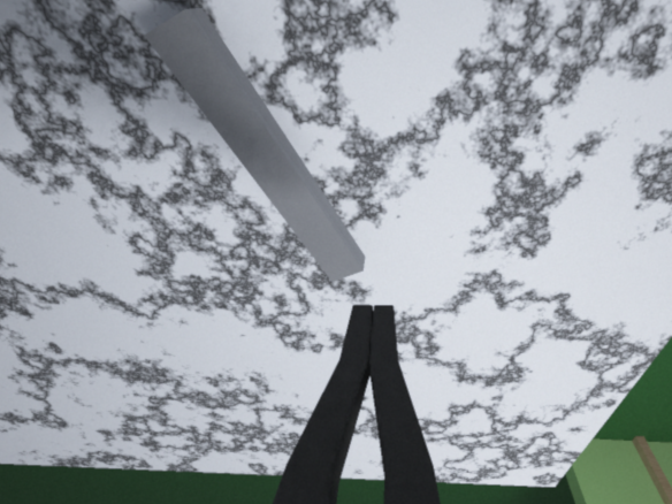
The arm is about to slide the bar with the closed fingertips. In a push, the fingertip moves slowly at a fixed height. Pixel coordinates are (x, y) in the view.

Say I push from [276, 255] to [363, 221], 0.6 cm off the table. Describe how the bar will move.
It slides, and turns counterclockwise by about 30° (seen from above).

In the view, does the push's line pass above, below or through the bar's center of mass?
Below it

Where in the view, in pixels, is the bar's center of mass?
[278, 170]

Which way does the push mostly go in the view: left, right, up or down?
right
